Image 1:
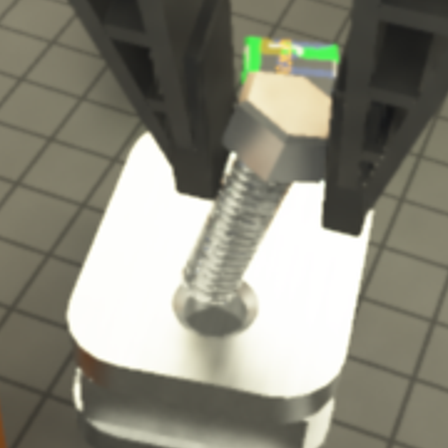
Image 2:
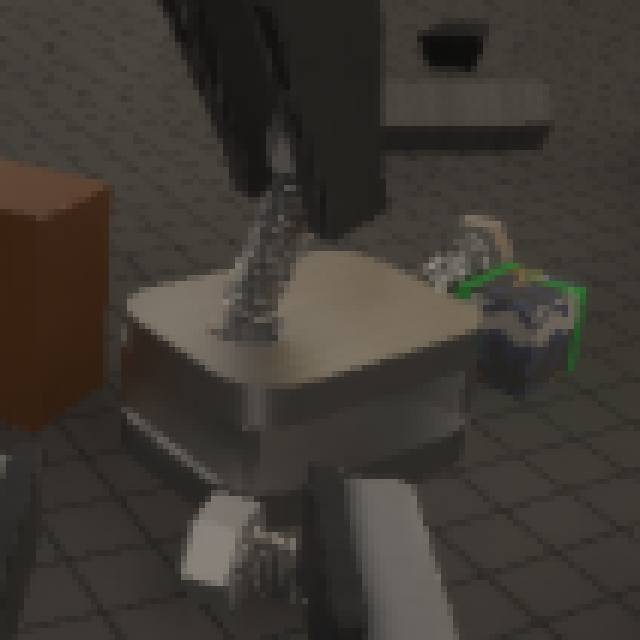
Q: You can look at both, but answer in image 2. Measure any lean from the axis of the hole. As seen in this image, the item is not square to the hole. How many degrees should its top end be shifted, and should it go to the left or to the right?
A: 16 degrees, to the left
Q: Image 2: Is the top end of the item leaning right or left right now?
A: Right
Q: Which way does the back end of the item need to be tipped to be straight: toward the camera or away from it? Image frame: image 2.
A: The back end needs to be tipped away from the camera.
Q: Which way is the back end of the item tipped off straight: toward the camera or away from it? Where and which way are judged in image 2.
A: The back end is tipped toward the camera.
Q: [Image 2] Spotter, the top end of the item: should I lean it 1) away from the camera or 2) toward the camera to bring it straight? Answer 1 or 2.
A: 1
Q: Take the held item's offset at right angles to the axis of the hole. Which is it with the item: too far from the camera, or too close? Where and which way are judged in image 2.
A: Too far from the camera, 2 mm.
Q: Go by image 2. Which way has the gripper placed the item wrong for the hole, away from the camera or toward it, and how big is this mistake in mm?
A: Away from the camera, 2 mm.
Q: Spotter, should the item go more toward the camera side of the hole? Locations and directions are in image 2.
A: Yes
